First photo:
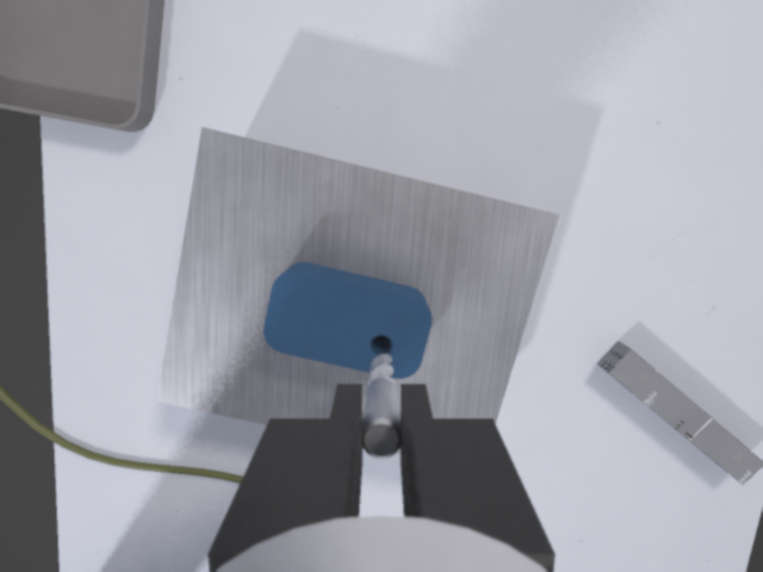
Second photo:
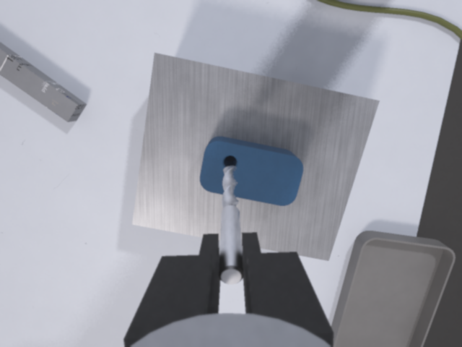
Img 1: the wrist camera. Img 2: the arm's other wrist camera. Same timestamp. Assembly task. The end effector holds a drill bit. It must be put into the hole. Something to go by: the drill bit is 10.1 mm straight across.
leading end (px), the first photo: (381, 360)
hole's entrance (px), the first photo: (381, 346)
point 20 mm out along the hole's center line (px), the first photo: (381, 359)
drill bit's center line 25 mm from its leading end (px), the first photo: (381, 371)
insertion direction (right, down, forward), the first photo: [-0.01, -0.19, 0.98]
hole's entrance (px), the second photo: (230, 162)
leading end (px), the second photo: (230, 168)
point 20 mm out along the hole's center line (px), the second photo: (230, 167)
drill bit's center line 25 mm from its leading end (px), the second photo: (230, 183)
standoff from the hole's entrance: 22 mm
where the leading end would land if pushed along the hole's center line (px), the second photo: (230, 162)
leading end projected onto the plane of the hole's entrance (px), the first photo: (381, 346)

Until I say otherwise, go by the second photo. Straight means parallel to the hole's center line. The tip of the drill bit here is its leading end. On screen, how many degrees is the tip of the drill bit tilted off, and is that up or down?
10°, up

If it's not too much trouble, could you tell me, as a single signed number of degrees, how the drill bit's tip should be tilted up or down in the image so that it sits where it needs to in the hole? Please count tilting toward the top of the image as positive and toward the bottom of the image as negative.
-10°

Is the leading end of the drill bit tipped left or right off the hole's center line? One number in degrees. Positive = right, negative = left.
-1
